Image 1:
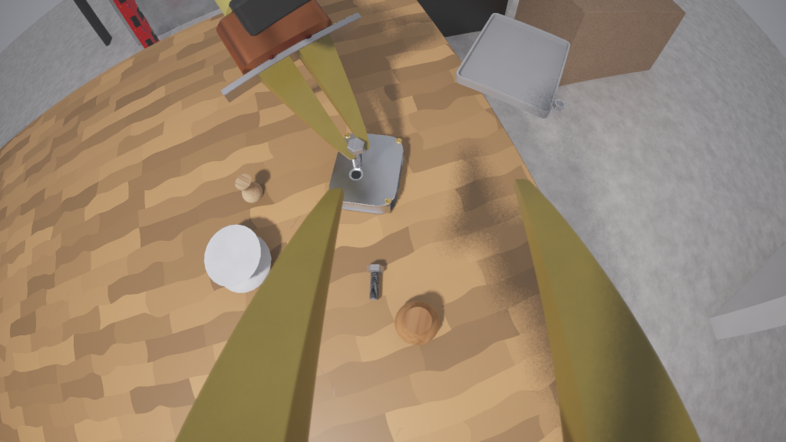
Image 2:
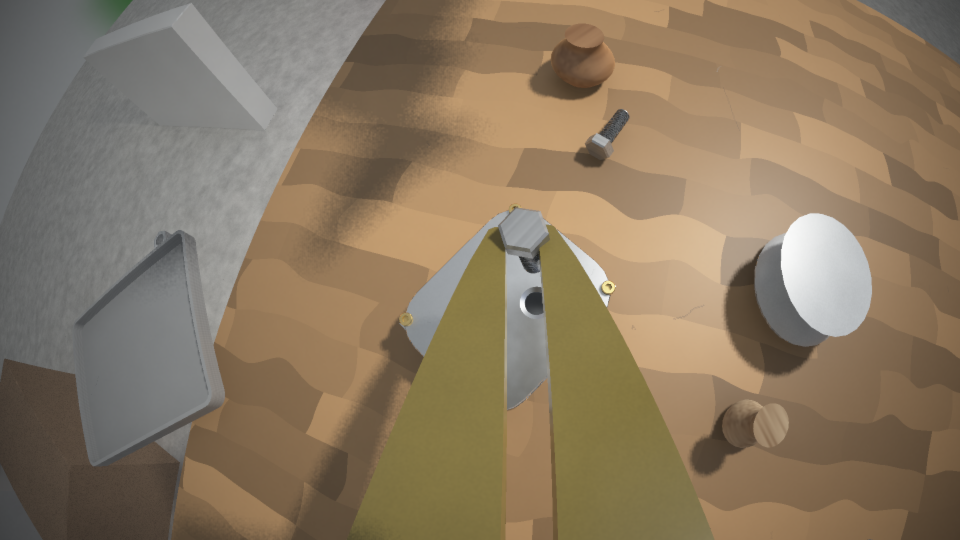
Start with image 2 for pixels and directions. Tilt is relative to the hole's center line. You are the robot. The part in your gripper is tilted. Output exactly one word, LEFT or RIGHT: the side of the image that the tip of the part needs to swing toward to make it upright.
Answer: LEFT
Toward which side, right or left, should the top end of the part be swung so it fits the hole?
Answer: right
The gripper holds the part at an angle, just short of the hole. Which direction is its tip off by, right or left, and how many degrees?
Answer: Right, 4.8 degrees
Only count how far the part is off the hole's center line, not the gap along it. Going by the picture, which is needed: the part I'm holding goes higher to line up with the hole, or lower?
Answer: lower
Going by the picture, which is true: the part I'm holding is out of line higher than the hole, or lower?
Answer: higher
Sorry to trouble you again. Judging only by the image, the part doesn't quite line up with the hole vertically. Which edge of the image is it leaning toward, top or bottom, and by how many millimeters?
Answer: Top, 7.6 mm
